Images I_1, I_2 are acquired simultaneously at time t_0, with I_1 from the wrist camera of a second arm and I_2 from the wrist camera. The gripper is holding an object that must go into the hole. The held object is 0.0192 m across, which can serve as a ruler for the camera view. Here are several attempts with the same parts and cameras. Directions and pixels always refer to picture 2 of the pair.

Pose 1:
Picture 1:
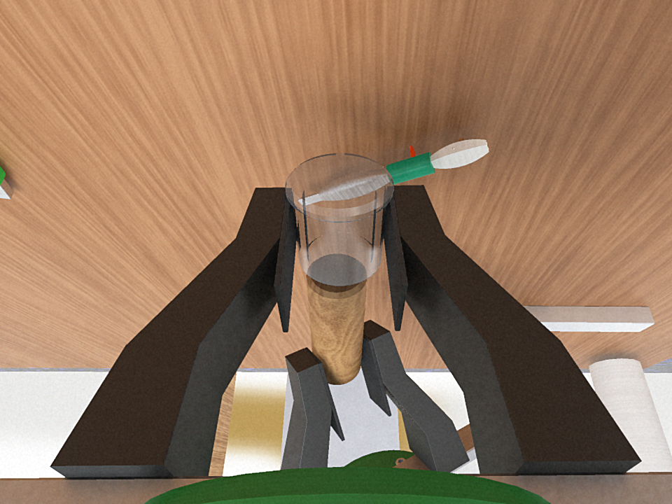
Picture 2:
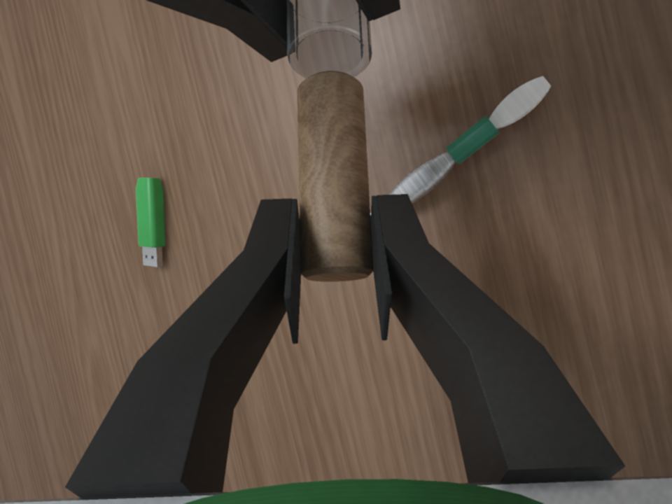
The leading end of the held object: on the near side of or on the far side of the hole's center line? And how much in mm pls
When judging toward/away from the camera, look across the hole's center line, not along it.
far side, 1.9 mm
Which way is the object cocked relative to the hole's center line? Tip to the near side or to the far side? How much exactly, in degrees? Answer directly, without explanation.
near side, 1 deg
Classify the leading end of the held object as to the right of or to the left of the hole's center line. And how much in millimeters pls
left, 0.3 mm
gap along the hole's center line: 8.6 mm

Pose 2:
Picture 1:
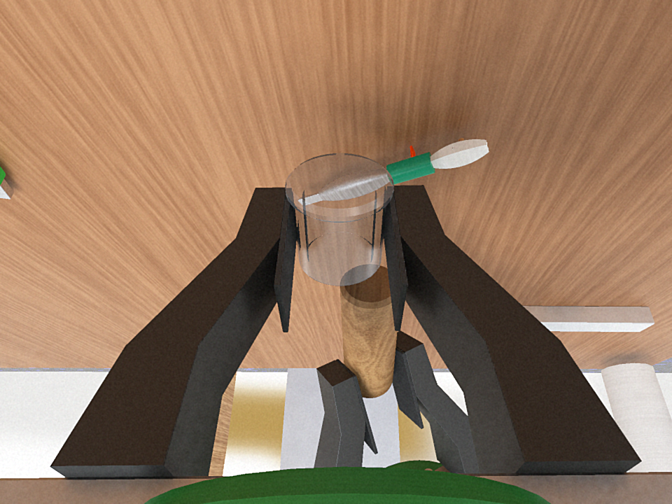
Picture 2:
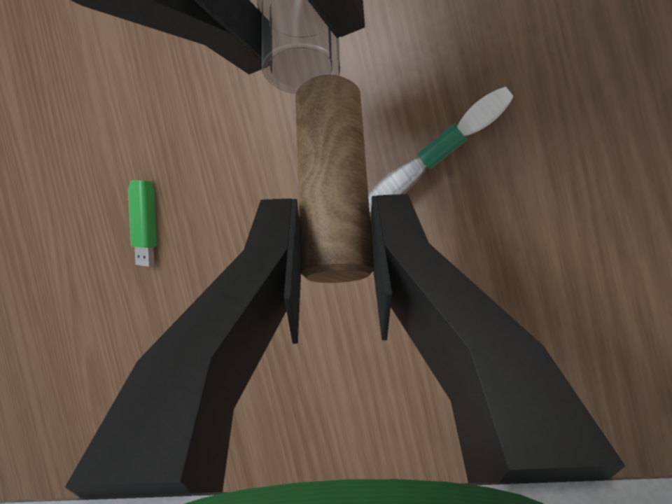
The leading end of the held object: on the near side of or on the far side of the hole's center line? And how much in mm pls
near side, 5.1 mm
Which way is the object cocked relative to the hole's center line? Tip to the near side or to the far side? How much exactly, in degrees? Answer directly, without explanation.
far side, 2 deg
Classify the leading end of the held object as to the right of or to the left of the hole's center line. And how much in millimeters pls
right, 7.8 mm
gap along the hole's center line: 11.0 mm

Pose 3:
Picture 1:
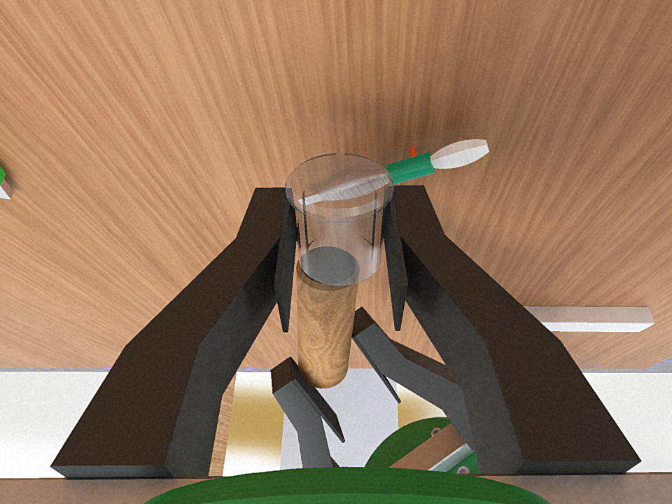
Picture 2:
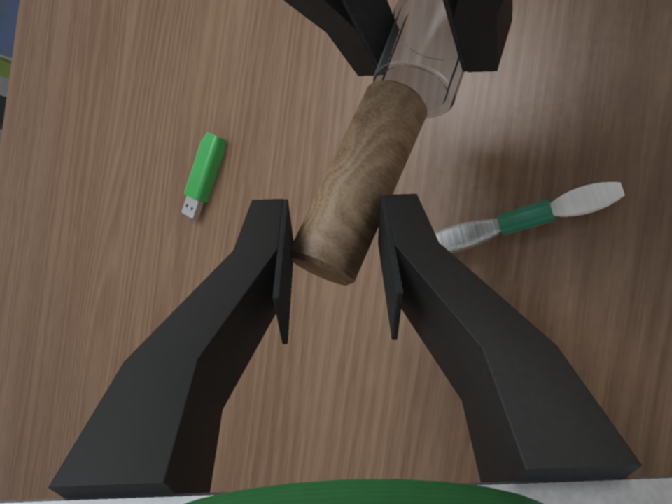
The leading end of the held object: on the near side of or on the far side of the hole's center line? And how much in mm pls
far side, 1.4 mm
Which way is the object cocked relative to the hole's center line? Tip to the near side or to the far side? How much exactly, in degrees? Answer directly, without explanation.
0 deg
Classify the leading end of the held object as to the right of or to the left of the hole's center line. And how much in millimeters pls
left, 3.3 mm
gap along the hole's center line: 3.0 mm

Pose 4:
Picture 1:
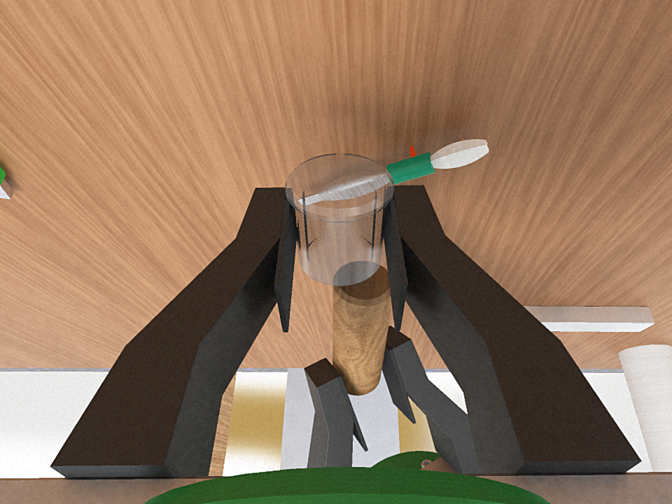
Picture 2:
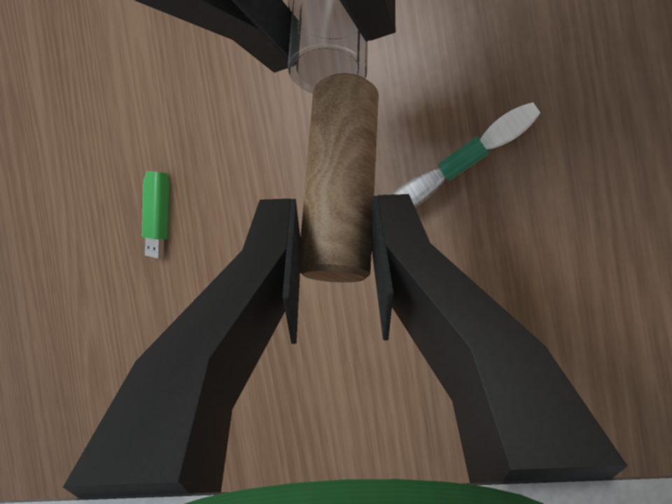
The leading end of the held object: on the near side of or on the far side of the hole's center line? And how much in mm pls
near side, 4.4 mm
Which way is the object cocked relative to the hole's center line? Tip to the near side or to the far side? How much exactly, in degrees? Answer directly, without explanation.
0 deg
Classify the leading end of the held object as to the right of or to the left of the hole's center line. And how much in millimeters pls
right, 5.8 mm
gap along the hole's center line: 9.0 mm

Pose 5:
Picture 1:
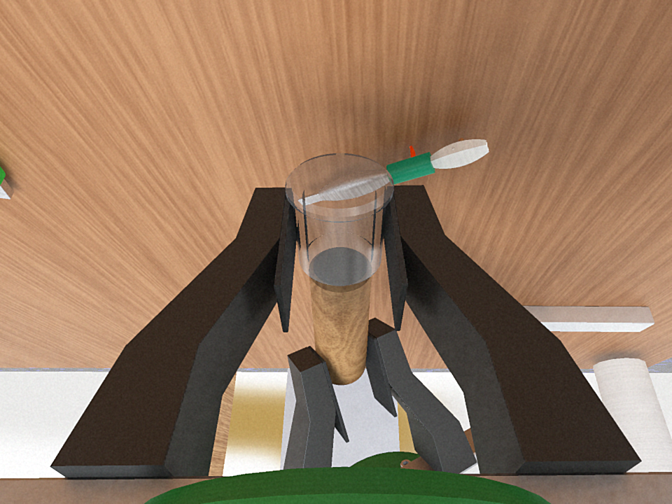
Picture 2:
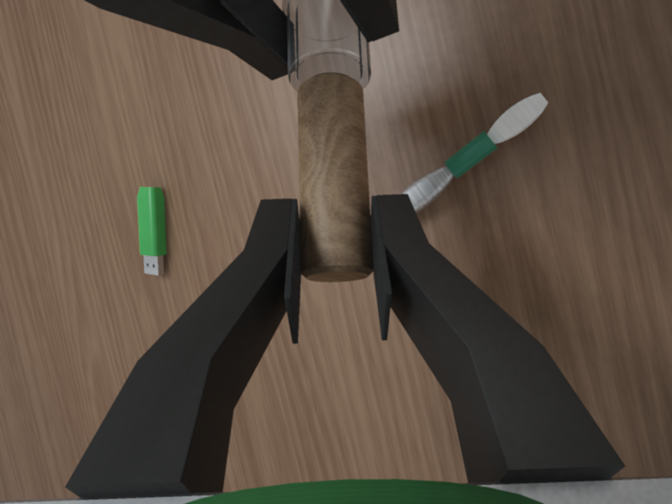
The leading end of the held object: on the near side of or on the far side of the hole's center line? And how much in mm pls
0.0 mm
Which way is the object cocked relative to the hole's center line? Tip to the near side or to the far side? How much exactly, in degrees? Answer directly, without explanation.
0 deg
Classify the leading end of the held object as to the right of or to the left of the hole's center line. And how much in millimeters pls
0.0 mm
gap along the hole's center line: 4.0 mm

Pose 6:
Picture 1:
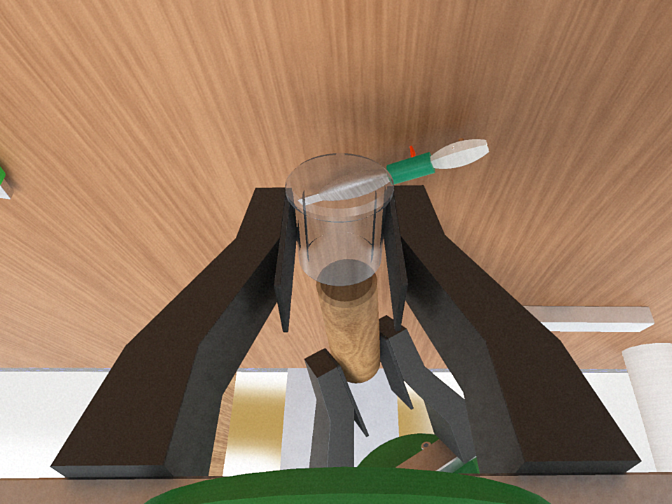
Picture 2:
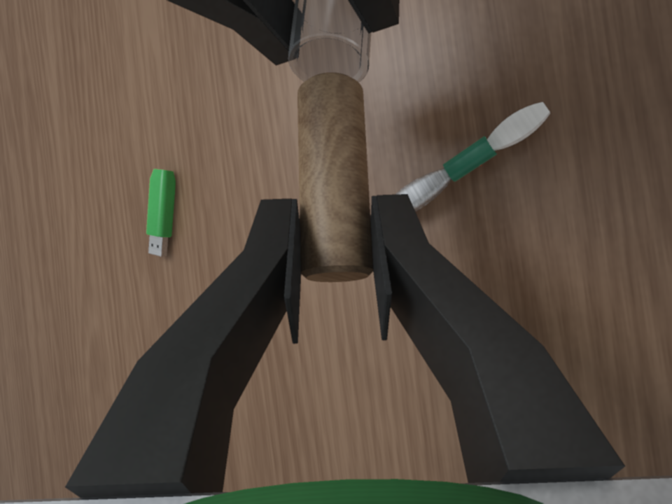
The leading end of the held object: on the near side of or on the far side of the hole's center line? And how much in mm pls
near side, 1.5 mm
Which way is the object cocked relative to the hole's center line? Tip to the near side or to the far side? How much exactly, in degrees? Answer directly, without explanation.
near side, 2 deg
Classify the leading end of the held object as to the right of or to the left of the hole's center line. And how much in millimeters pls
right, 1.2 mm
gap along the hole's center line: 9.7 mm
